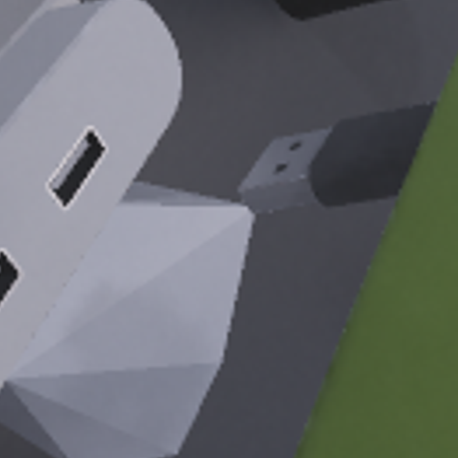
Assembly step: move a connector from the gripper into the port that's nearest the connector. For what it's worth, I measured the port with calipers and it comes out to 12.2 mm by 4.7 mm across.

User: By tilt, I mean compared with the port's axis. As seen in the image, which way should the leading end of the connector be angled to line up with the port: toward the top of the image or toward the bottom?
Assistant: top
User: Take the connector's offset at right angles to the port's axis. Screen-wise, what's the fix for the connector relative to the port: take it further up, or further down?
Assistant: Take it further up on the screen.
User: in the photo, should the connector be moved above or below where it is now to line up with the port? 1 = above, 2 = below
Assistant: 1
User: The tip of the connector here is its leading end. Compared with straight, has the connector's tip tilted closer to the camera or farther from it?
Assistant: Farther from the camera.
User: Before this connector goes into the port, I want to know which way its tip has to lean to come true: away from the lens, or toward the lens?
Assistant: Toward the lens
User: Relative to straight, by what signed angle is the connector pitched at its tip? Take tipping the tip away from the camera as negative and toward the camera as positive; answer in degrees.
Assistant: -3°
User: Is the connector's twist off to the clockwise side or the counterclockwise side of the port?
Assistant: clockwise
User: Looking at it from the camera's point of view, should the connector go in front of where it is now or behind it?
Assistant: front
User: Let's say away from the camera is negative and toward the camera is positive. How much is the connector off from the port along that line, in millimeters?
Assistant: -4.1 mm
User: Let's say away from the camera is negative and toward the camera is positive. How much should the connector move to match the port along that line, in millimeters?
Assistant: +4.1 mm
